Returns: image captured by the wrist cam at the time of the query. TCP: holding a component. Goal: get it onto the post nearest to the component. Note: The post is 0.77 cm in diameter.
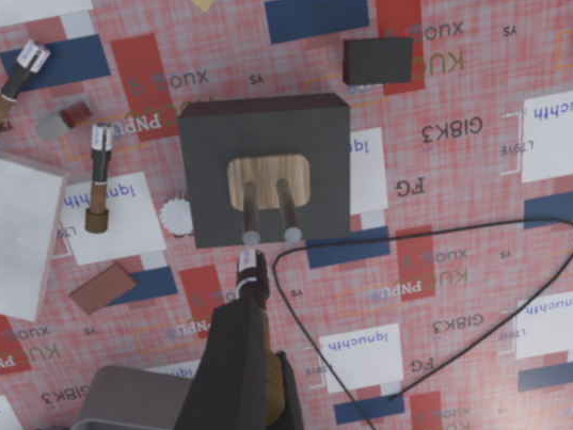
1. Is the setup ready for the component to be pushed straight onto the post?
Yes. It's lined up and straight, so slide it straight on.
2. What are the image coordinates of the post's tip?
[251, 238]
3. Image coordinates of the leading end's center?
[252, 262]
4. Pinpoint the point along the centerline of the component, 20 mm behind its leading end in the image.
[252, 289]
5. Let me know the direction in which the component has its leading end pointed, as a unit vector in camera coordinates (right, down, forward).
[-0.06, -0.38, 0.92]
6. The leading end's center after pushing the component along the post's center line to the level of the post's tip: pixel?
[251, 238]
